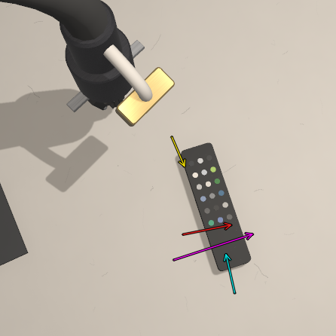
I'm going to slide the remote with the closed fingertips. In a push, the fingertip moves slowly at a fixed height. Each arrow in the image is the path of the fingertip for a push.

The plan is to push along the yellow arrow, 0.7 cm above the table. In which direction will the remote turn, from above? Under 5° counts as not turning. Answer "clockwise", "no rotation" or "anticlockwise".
no rotation
